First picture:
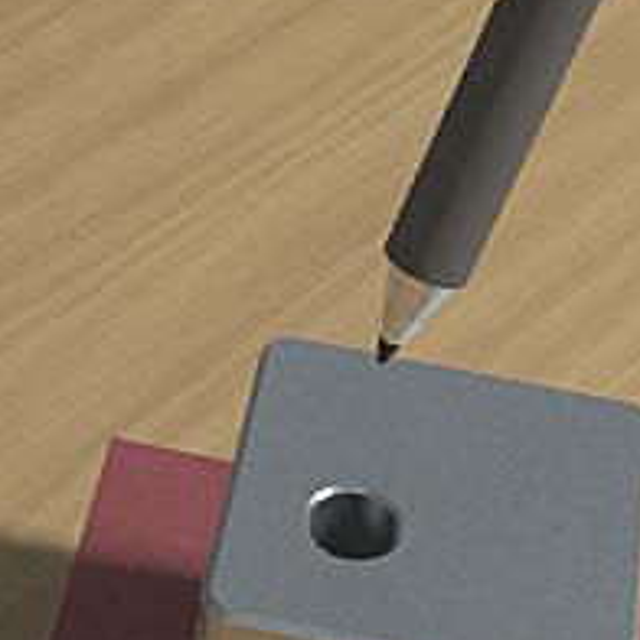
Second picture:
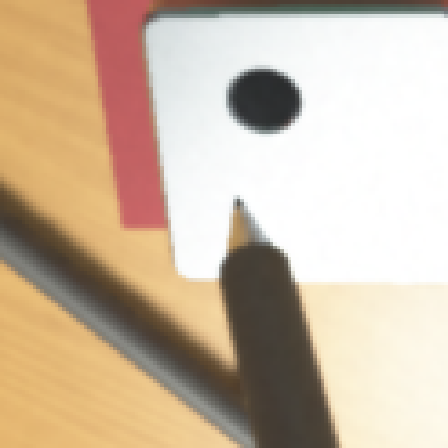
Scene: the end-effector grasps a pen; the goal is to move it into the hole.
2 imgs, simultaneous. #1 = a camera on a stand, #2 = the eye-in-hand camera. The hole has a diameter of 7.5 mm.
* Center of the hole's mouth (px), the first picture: (352, 522)
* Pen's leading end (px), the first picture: (380, 361)
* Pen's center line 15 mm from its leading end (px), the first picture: (453, 204)
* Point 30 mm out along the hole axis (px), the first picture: (396, 260)
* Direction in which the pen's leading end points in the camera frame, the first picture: [-0.32, 0.86, 0.40]
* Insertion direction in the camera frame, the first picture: [-0.04, 0.78, 0.63]
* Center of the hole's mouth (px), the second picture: (264, 101)
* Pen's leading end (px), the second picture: (236, 197)
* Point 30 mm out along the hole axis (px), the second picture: (220, 260)
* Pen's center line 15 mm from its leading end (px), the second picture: (264, 311)
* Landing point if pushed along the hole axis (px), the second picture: (263, 102)
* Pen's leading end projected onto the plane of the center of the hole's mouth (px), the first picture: (353, 523)

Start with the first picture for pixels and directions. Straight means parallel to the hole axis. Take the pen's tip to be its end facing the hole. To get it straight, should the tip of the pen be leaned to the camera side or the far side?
Lean it 16.7° to the far side.

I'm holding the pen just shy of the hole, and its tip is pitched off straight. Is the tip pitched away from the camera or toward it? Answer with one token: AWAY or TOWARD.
TOWARD

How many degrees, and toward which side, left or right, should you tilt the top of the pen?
13.6 degrees, left

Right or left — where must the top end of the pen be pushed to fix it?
It must be pushed to the left.
